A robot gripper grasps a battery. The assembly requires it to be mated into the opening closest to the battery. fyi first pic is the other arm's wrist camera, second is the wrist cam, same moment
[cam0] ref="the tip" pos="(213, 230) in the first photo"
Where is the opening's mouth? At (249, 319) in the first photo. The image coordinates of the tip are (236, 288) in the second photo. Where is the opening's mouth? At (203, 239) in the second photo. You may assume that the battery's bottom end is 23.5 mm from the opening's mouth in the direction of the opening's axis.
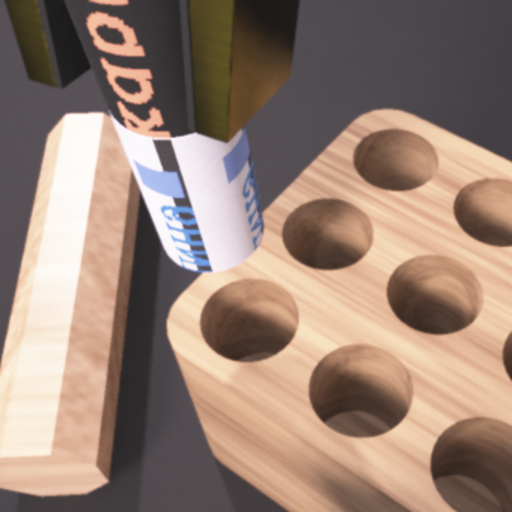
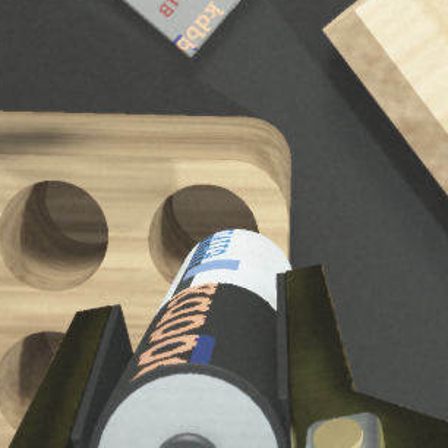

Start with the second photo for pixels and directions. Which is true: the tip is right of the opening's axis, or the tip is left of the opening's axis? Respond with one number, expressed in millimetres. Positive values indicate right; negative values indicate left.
8.7
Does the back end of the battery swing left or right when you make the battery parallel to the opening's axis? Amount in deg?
1° right
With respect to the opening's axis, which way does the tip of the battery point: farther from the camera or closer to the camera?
Farther
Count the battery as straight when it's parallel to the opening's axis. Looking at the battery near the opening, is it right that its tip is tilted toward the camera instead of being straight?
No
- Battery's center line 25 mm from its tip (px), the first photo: (188, 144)
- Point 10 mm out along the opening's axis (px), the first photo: (245, 294)
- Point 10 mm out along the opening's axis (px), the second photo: (198, 253)
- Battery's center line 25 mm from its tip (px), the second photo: (224, 331)
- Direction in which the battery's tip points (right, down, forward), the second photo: [0.01, 0.04, 1.00]
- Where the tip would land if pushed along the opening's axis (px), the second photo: (244, 251)
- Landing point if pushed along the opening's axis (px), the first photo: (227, 295)
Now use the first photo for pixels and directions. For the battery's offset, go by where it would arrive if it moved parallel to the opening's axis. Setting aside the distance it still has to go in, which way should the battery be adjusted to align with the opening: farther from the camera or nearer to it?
Nearer
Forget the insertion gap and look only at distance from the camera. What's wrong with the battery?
Too far from the camera.
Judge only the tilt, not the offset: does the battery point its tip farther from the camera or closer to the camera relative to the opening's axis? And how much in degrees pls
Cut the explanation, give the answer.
2° farther
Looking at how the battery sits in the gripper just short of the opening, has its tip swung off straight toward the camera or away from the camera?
Its tip has swung 2° away from the camera.
